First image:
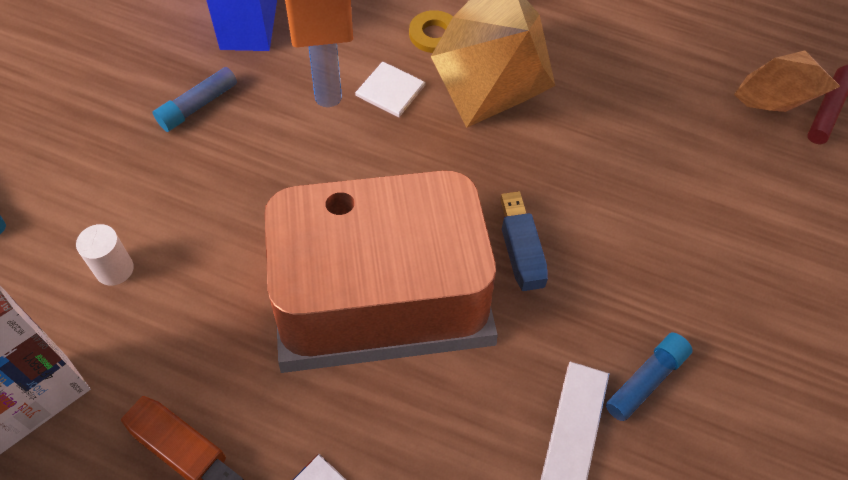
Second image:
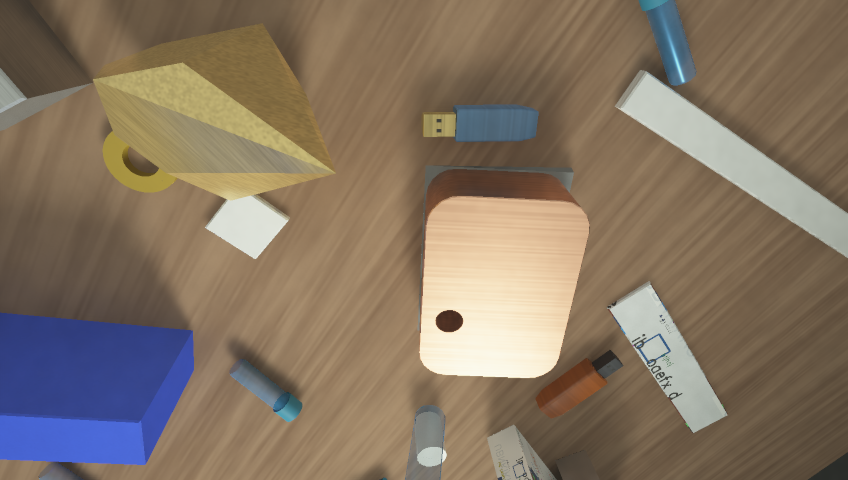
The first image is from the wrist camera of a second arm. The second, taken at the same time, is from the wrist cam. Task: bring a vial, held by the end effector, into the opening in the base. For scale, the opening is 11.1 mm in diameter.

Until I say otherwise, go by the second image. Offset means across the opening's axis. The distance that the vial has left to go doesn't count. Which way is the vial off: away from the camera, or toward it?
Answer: toward
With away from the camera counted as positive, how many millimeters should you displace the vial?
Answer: 0.9 mm
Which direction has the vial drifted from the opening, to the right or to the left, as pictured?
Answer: It has drifted to the left.
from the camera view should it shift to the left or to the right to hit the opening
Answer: to the right
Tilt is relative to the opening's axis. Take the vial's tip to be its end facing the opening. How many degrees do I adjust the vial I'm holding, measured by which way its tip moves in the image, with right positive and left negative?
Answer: -6°
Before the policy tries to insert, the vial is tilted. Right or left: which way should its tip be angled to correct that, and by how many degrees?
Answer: Left, 6 degrees
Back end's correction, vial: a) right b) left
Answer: a
